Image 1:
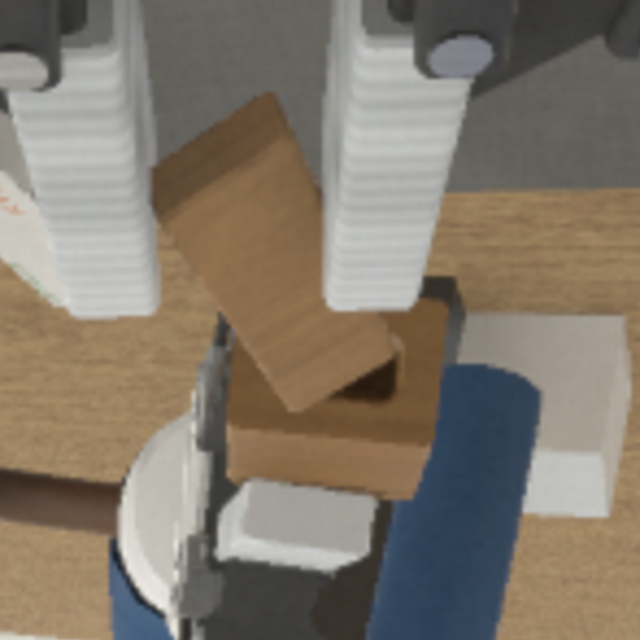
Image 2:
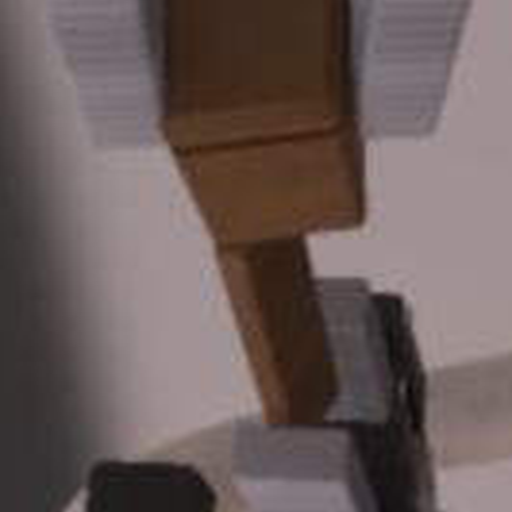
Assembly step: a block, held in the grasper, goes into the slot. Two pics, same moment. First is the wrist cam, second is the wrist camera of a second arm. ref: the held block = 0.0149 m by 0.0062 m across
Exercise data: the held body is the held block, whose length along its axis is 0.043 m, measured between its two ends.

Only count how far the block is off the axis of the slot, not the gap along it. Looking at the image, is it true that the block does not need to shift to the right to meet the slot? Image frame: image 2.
No
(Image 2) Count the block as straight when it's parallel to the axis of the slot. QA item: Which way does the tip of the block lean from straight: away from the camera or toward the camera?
The tip leans 19° away from the camera.
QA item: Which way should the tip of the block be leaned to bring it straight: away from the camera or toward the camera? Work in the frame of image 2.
The tip should be leaned 19° toward the camera.
